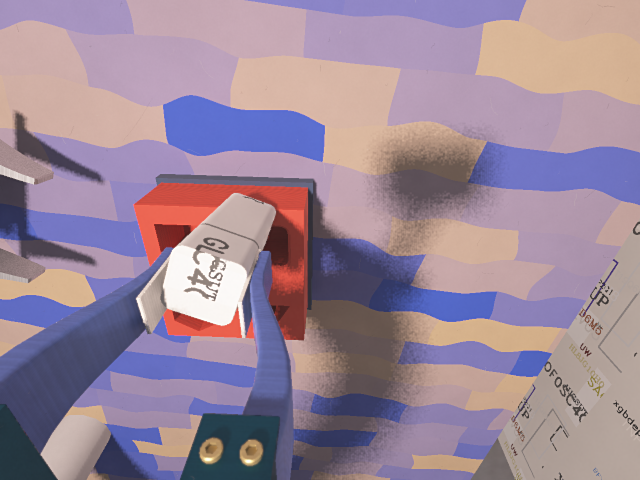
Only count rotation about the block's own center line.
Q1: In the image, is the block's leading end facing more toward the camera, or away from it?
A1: away
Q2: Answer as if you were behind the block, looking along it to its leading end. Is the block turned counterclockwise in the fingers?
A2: no
